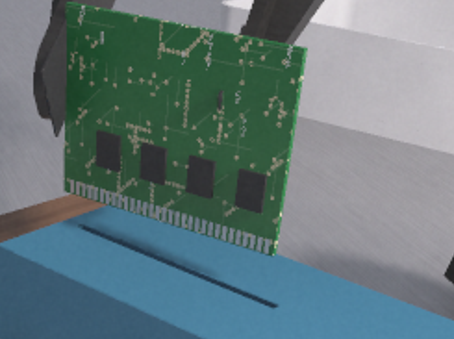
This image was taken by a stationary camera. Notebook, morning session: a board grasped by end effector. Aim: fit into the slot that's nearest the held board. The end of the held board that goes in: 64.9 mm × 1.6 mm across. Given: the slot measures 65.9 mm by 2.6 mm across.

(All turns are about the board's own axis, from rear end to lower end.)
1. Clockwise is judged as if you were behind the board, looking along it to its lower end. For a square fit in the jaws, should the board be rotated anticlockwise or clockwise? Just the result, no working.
Anticlockwise
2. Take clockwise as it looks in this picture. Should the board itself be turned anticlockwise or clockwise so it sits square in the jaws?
Anticlockwise
